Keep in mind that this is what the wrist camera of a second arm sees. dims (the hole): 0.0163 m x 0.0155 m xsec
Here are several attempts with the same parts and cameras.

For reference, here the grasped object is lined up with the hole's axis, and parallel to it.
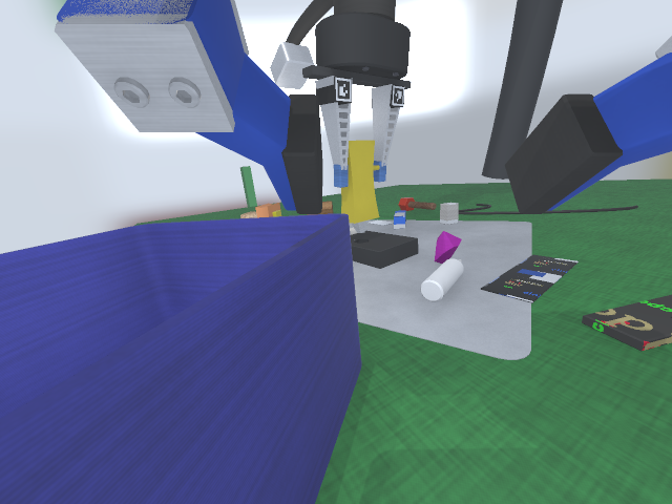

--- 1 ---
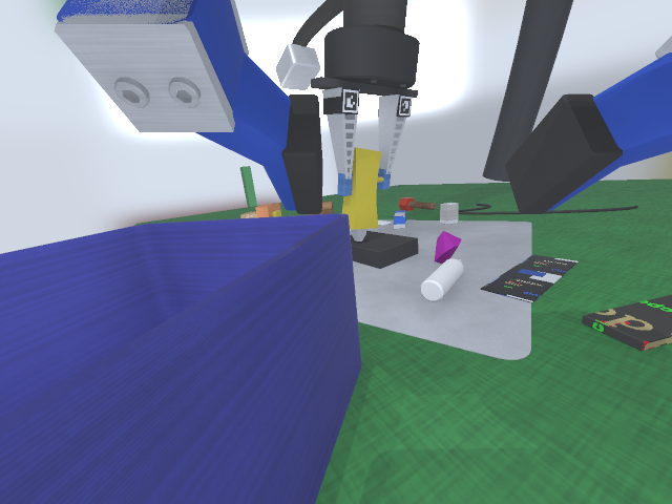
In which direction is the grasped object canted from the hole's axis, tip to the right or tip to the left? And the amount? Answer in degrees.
left, 6°
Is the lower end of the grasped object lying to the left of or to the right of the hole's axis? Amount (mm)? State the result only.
left, 3 mm
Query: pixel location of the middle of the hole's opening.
(361, 241)
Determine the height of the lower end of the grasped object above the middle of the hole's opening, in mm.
2 mm

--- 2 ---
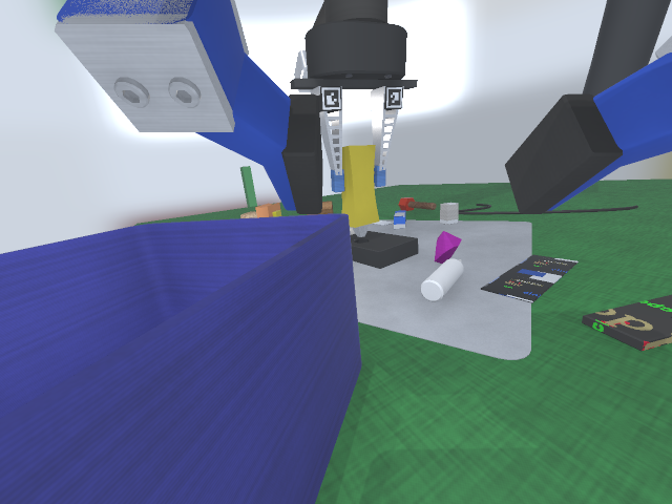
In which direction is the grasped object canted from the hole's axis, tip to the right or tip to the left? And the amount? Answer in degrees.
0°
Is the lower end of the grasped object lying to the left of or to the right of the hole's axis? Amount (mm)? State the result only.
0 mm
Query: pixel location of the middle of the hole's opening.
(361, 241)
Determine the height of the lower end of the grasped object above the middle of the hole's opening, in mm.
5 mm

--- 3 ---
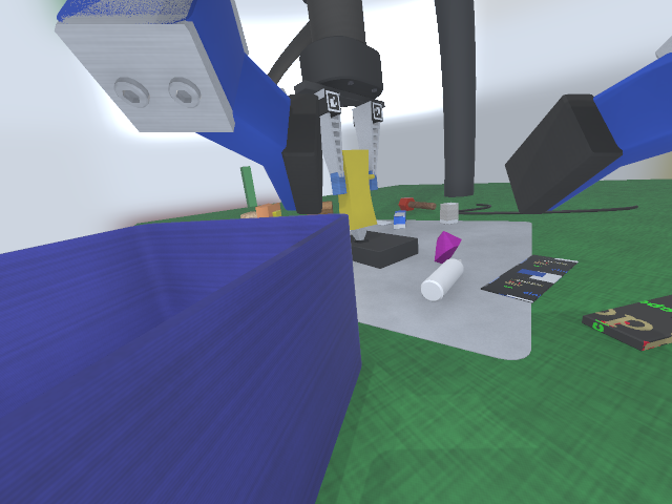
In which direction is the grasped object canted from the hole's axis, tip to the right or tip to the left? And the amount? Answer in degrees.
right, 3°
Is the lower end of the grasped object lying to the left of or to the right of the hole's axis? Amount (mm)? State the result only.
left, 1 mm
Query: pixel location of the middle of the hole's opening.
(361, 241)
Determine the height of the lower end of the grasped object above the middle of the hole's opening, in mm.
2 mm

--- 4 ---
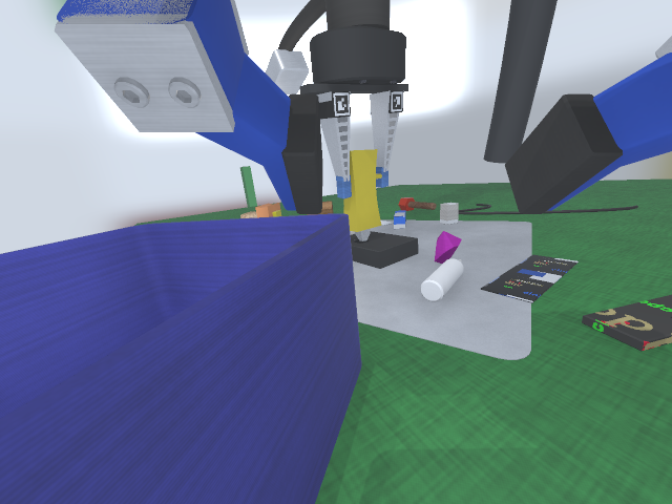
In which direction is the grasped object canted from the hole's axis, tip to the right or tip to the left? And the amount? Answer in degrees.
0°
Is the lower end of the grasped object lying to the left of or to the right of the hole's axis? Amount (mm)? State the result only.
right, 2 mm
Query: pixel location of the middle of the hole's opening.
(361, 241)
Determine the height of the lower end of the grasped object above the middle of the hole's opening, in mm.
1 mm

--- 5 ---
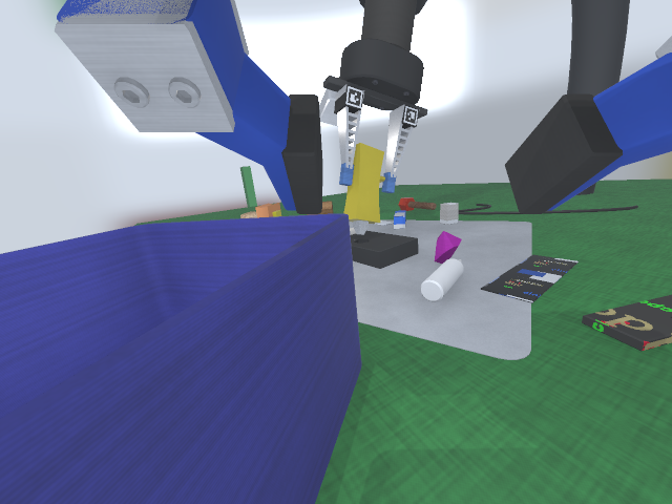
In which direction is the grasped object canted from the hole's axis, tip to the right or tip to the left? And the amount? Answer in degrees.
left, 8°
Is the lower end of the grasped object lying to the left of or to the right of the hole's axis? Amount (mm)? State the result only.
left, 1 mm
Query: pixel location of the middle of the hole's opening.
(361, 241)
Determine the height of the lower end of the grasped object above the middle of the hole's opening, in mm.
7 mm

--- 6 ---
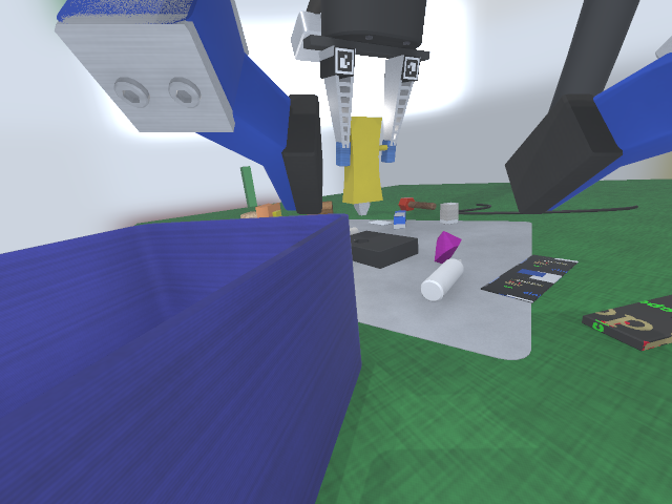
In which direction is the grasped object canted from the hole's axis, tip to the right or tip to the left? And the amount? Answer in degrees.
left, 3°
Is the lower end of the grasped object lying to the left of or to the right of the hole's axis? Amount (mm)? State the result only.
right, 3 mm
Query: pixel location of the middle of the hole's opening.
(361, 241)
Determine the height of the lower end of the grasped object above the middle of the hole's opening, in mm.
27 mm

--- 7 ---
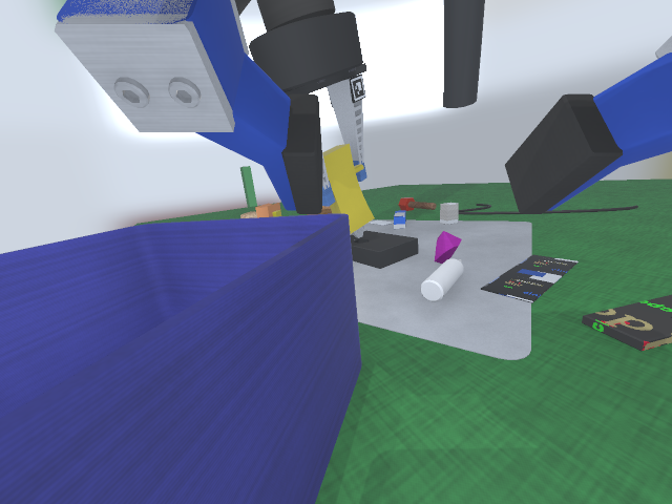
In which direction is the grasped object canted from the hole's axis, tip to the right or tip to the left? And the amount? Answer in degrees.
right, 14°
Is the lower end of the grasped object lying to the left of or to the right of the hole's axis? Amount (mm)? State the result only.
left, 2 mm
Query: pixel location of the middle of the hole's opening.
(361, 241)
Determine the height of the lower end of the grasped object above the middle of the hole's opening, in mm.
6 mm
